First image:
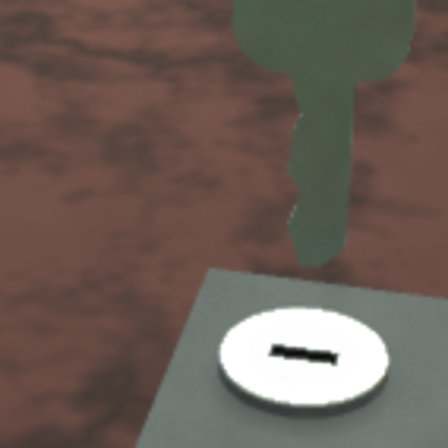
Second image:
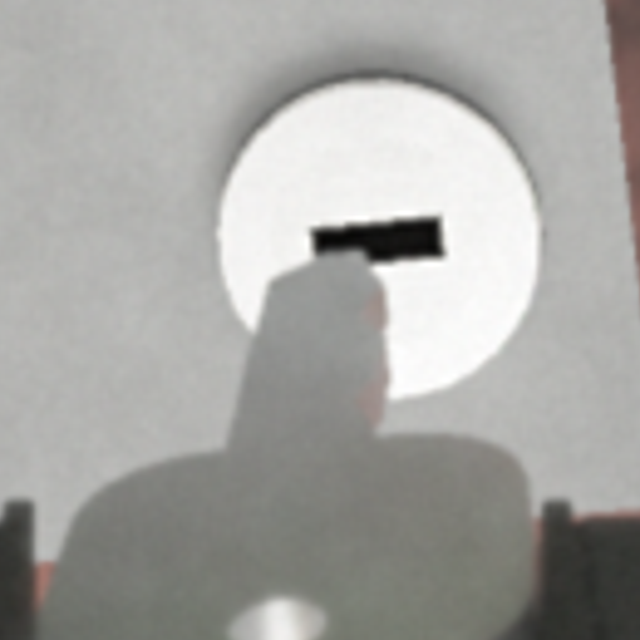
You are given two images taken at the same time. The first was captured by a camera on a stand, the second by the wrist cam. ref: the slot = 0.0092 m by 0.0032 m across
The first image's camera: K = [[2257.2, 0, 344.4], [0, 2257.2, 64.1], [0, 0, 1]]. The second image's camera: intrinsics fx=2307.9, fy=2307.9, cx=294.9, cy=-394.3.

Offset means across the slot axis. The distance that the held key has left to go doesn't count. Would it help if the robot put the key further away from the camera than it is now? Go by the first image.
Yes
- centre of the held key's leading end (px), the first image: [310, 261]
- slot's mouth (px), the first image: [303, 354]
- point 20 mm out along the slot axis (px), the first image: [311, 221]
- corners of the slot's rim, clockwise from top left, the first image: [271, 343], [340, 352], [336, 366], [267, 356]
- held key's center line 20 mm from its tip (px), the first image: [318, 119]
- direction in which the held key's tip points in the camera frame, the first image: [-0.05, 0.89, 0.45]
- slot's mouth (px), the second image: [377, 242]
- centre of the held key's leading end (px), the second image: [342, 273]
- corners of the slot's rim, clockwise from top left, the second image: [307, 226], [442, 212], [448, 259], [314, 272]
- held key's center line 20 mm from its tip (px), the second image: [320, 418]
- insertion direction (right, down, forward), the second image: [0.08, -0.09, 0.99]
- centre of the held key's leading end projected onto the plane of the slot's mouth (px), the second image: [357, 179]
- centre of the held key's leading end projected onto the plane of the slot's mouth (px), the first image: [304, 374]
